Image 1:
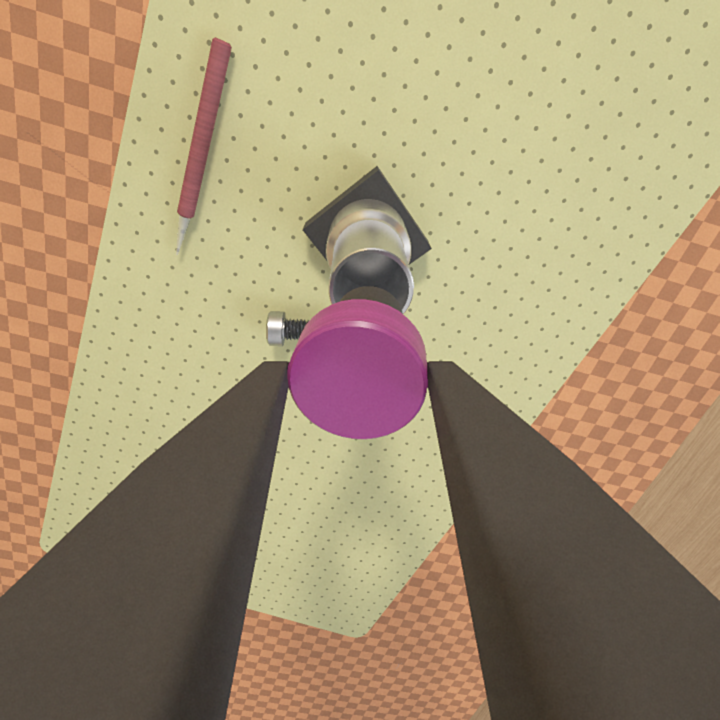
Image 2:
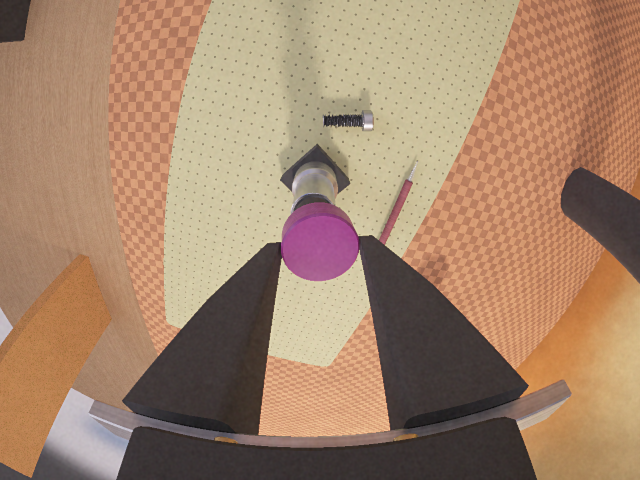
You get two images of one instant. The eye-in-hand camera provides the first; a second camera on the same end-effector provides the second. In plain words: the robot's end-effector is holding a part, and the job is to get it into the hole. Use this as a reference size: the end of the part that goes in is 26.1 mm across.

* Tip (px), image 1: (369, 318)
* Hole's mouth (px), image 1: (371, 290)
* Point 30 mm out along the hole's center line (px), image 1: (373, 327)
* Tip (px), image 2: (313, 215)
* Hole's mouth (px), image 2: (313, 214)
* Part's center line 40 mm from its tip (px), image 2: (320, 249)
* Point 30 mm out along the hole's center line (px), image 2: (312, 238)
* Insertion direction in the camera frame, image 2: [0.00, -0.51, 0.86]
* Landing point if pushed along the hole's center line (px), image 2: (314, 207)
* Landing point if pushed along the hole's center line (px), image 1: (368, 304)
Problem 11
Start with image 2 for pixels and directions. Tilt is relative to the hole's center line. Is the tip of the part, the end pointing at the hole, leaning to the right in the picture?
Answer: No
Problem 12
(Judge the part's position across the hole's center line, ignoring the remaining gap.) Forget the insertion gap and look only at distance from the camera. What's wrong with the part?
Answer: Too close to the camera.
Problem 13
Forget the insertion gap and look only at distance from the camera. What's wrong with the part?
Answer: Too close to the camera.
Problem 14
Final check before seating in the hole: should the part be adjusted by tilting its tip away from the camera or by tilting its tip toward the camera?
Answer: It should be adjusted by tilting its tip 2° toward the camera.
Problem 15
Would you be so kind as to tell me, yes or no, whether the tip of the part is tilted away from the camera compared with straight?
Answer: Yes
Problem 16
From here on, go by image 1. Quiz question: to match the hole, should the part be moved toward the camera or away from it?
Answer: Toward it
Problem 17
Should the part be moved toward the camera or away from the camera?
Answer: toward the camera
